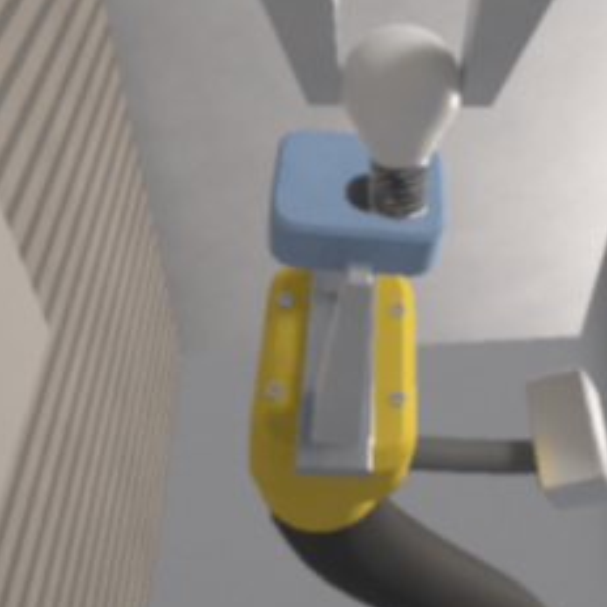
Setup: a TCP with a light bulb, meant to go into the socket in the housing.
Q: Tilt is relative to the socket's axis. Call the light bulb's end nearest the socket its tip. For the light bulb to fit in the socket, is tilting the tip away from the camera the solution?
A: Yes
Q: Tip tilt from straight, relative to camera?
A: 18° toward the camera.
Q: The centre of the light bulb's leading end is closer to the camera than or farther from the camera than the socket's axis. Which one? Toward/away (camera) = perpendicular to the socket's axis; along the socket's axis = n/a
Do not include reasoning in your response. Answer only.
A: closer
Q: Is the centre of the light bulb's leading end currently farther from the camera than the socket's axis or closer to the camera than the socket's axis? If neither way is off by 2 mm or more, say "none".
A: closer
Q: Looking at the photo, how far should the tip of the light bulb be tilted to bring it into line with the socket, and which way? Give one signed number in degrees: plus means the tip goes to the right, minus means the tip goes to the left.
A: -8°
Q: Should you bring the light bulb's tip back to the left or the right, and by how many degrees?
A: The left, 8°
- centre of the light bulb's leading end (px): (398, 206)
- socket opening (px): (370, 193)
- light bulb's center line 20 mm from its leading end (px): (400, 116)
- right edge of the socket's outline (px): (396, 197)
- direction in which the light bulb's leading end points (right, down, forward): [-0.03, 0.90, 0.44]
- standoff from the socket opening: 29.3 mm
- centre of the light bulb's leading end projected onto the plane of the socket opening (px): (380, 291)
